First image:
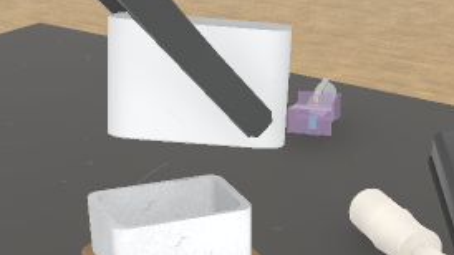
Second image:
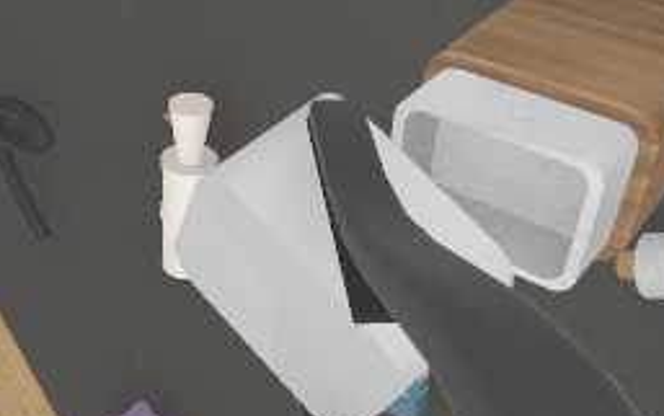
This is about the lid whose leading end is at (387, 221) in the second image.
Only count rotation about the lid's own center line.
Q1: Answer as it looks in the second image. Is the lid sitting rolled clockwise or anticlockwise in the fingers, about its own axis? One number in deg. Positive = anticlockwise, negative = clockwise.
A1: -25
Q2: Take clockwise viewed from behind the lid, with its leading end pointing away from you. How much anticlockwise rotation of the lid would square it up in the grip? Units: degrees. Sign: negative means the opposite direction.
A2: 25
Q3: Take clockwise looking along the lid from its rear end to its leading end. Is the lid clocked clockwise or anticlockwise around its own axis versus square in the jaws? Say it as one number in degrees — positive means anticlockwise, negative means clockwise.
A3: -25
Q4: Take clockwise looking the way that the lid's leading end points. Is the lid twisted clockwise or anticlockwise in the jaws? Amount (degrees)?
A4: Clockwise, 25 degrees
